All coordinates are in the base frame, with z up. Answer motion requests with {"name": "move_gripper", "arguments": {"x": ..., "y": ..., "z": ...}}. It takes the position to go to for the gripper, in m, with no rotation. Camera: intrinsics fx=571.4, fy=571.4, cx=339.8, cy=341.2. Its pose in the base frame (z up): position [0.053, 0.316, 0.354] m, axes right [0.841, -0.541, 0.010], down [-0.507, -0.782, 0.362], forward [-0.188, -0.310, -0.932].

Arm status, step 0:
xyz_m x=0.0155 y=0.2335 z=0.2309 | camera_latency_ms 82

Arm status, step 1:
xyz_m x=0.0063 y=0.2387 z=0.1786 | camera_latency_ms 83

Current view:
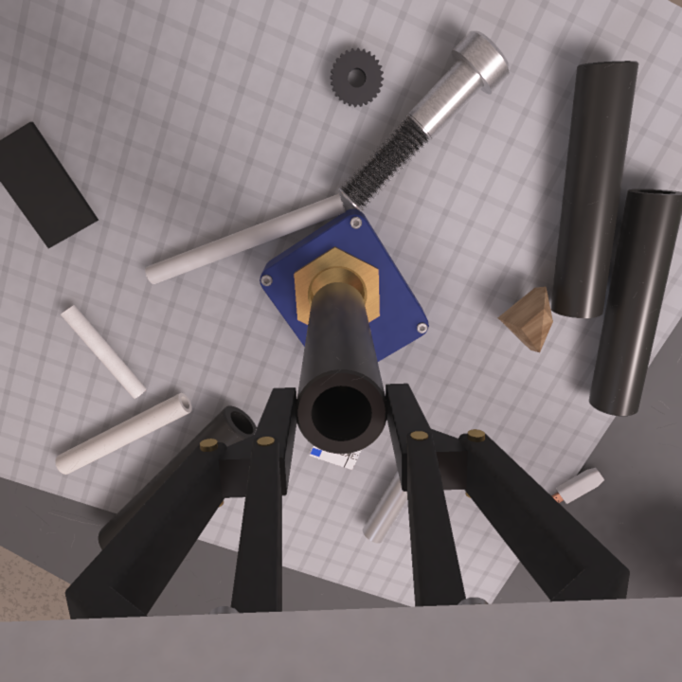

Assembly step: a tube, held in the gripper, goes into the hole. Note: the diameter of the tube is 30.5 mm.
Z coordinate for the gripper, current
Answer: 0.1786 m
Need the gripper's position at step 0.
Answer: x=0.0155 y=0.2335 z=0.2309
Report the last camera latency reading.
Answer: 83 ms
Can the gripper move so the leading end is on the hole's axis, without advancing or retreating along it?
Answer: {"name": "move_gripper", "arguments": {"x": 0.0071, "y": 0.2402, "z": 0.1786}}
